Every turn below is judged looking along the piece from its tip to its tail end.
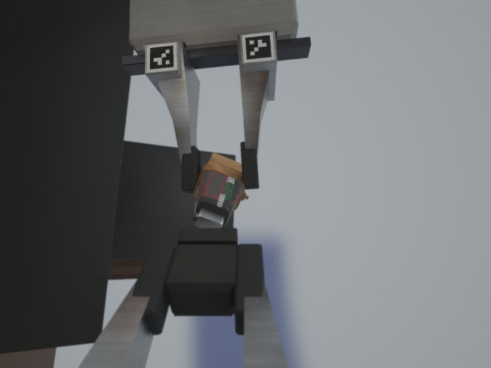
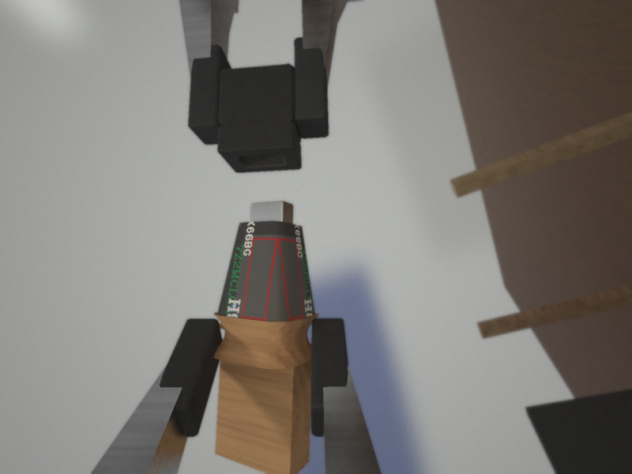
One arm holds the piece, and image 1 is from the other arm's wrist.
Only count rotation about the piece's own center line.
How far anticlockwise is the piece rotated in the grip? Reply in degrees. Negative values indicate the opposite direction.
-27
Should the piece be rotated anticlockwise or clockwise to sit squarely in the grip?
Anticlockwise
